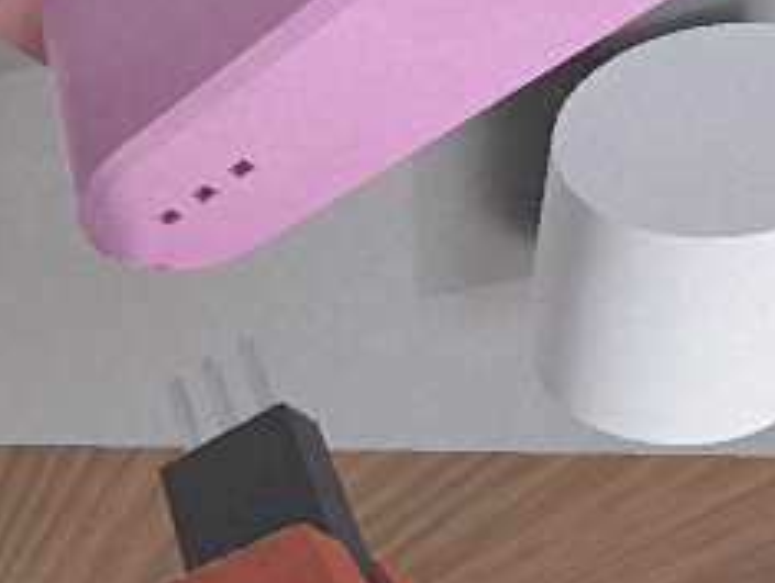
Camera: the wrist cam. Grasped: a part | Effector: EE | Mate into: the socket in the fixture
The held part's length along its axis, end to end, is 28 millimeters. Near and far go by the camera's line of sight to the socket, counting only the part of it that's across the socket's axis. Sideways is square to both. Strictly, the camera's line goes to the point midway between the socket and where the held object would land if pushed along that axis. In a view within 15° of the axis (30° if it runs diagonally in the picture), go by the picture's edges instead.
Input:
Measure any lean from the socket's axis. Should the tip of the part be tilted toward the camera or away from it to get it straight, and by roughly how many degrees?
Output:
Toward the camera, 5°

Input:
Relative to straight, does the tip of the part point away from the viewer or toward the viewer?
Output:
away

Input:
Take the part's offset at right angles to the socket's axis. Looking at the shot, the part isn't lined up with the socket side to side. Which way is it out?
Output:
Left

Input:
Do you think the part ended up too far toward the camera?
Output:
No

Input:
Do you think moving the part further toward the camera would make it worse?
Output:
No

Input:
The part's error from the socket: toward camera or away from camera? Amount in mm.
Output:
Away from camera, 10.4 mm.

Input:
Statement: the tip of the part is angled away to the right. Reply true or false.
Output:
false

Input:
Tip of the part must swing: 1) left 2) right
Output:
2
